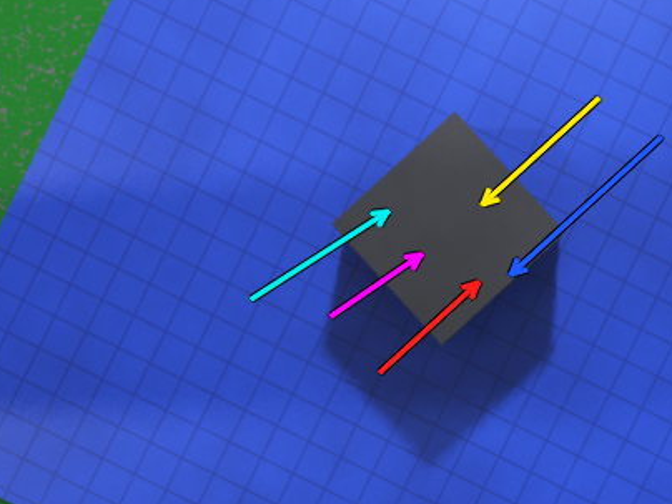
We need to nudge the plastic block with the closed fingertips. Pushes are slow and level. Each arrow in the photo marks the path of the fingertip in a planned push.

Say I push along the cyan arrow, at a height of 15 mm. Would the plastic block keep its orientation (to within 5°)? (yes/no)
no
